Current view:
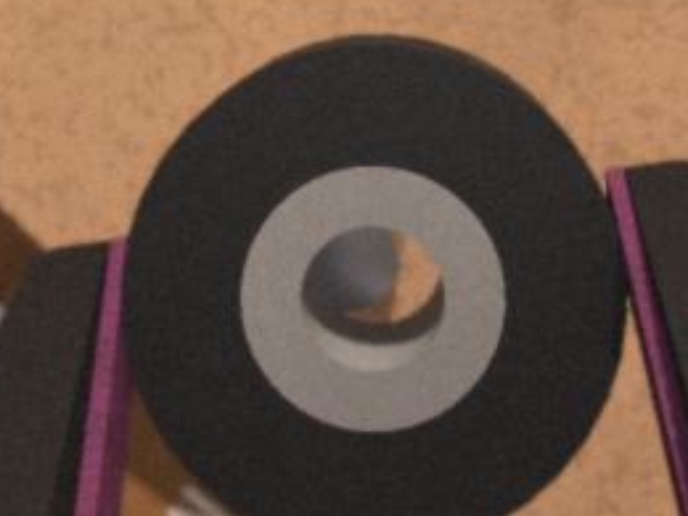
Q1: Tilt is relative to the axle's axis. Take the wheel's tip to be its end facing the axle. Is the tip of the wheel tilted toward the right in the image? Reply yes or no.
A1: no
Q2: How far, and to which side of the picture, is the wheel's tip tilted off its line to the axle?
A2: 2° to the left
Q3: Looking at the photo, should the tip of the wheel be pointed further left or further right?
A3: It should be pointed further right.
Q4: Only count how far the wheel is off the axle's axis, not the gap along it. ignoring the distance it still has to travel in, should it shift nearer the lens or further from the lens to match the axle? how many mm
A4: further from the lens, 1 mm
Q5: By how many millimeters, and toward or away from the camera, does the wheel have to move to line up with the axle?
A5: 1 mm away from the camera.
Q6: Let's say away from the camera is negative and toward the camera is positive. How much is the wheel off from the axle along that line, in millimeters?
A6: +1 mm
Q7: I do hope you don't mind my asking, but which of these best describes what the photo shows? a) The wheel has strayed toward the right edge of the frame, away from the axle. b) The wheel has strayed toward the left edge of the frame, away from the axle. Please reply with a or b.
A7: a
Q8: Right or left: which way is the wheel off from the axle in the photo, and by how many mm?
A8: Right, 2 mm
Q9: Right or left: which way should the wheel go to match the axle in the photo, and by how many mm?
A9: Left, 2 mm
